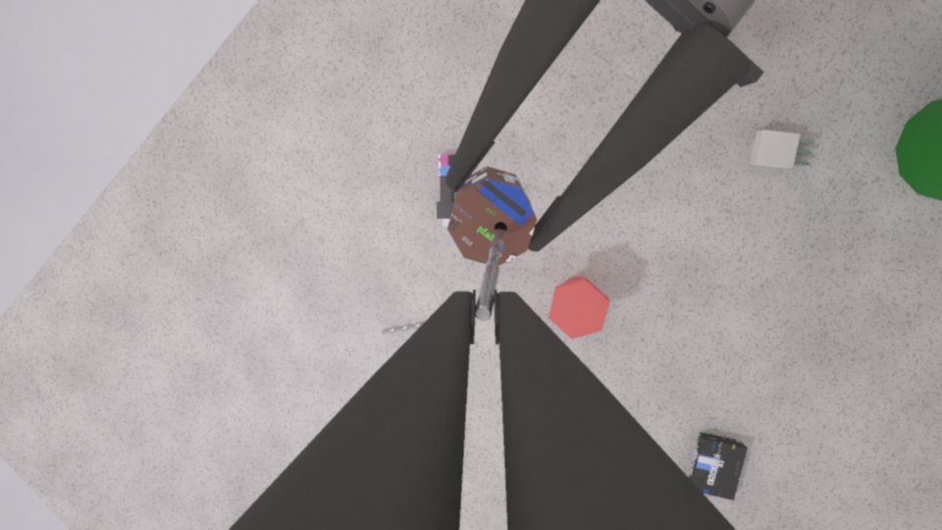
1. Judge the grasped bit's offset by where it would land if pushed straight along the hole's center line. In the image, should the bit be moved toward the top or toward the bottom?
Top
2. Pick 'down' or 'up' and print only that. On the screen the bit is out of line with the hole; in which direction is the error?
down
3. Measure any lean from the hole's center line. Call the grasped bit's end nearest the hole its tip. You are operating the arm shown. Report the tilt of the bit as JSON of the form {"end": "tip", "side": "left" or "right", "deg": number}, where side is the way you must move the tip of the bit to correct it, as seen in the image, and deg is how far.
{"end": "tip", "side": "left", "deg": 5}
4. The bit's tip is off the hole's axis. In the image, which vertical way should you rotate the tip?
Down
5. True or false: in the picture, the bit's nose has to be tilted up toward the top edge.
False
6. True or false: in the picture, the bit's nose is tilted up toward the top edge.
True
